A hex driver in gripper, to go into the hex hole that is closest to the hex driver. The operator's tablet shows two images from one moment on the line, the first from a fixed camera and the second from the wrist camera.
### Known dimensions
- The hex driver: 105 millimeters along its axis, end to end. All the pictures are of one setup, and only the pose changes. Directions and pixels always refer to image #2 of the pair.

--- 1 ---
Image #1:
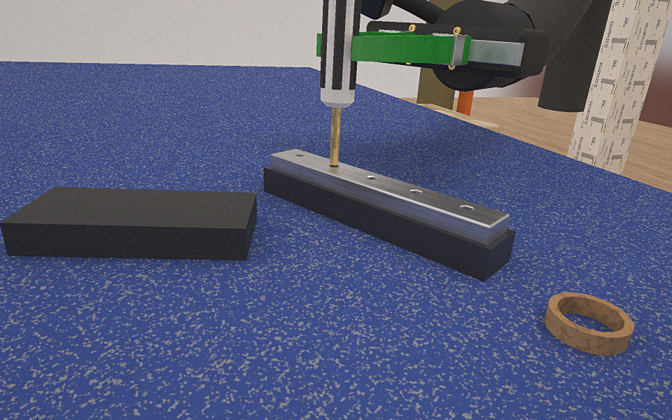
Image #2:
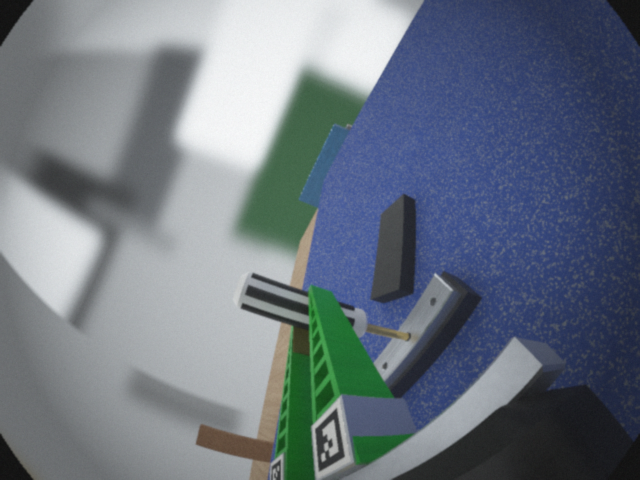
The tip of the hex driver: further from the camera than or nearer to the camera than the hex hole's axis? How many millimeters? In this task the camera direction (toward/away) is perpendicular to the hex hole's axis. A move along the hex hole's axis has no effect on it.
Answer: 0.0 mm
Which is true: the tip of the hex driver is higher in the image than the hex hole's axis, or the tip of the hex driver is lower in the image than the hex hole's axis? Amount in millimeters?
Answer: 0.0 mm
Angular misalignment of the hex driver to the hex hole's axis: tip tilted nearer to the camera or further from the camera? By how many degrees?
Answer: 0 degrees
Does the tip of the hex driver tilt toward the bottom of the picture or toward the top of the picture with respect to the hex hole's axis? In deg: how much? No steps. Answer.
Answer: 0 degrees
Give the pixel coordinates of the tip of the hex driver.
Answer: (406, 336)

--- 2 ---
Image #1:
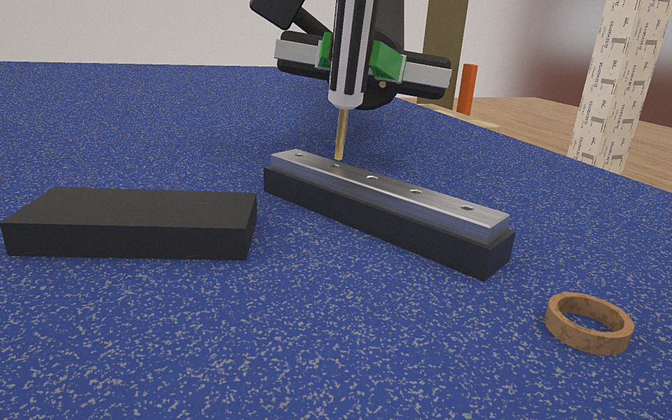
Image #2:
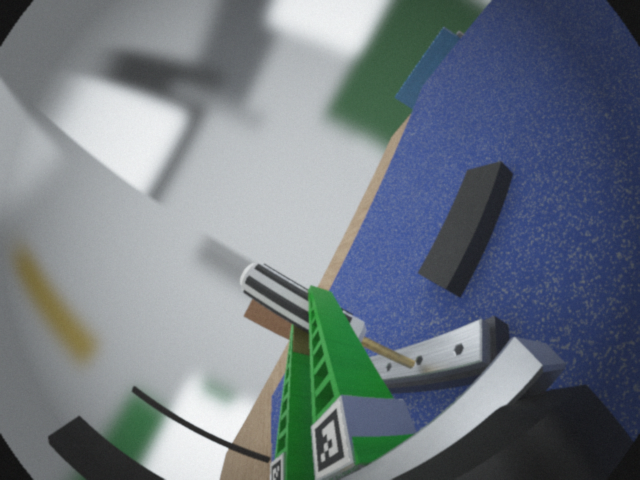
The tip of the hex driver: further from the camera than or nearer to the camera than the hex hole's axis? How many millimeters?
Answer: nearer, 1.5 mm
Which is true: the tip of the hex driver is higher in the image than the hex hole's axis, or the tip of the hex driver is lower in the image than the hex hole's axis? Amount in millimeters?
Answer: lower, 3.4 mm
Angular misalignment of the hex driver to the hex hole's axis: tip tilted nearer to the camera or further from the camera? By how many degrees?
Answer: nearer, 15 degrees
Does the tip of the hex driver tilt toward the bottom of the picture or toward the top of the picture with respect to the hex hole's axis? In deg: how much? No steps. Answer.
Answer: down, 4 degrees
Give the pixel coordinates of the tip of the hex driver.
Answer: (413, 364)

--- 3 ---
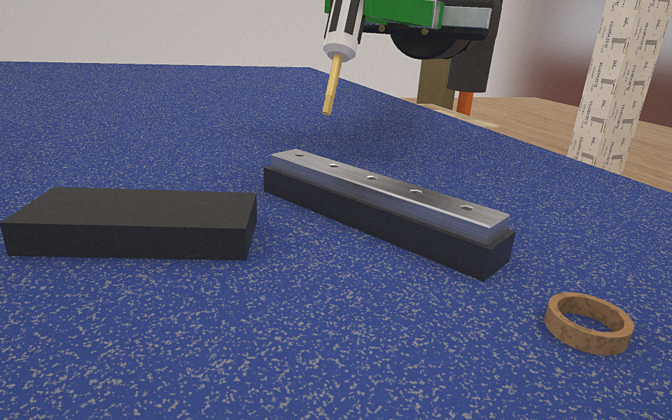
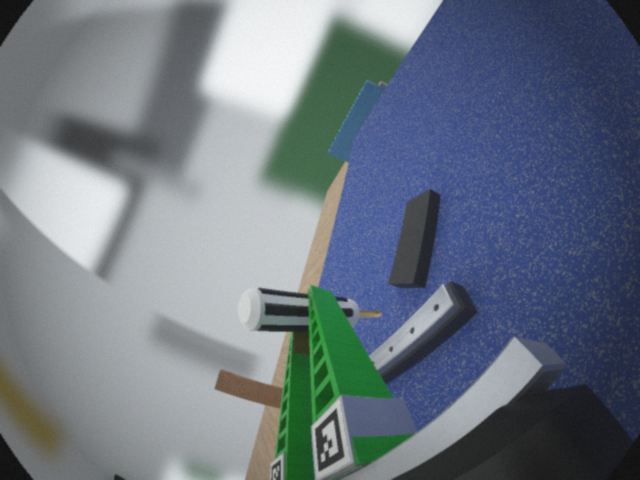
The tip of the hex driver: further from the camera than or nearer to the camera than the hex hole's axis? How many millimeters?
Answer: further, 5.2 mm
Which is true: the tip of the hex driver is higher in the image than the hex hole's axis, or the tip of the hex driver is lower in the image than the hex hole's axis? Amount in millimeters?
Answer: higher, 6.0 mm
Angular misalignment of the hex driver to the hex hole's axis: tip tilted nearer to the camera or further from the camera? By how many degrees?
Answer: further, 29 degrees
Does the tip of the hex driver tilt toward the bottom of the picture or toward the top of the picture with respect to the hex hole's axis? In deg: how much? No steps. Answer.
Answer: up, 10 degrees
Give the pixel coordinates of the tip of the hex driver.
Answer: (379, 313)

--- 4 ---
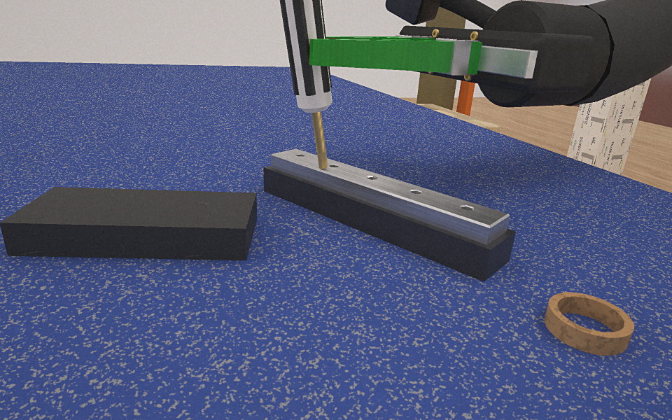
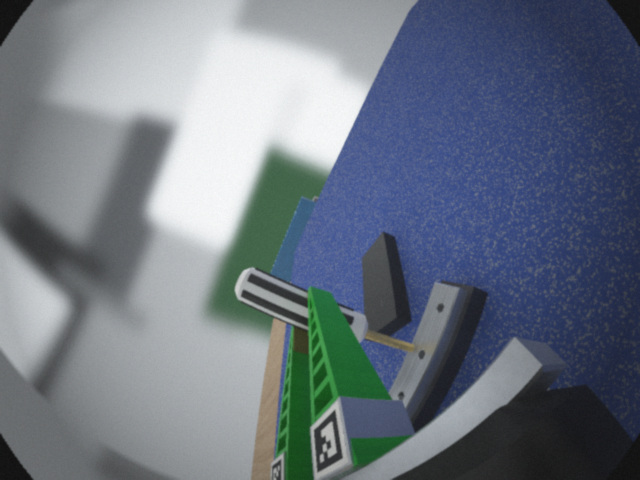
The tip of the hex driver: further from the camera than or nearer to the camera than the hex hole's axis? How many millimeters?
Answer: further, 8.2 mm
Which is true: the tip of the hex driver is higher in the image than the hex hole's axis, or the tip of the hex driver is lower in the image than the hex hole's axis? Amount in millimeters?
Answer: higher, 2.6 mm
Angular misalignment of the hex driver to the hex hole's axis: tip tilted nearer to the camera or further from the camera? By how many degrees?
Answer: nearer, 9 degrees
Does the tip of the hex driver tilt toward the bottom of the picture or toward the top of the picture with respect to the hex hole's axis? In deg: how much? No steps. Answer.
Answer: down, 6 degrees
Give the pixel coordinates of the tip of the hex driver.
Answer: (412, 348)
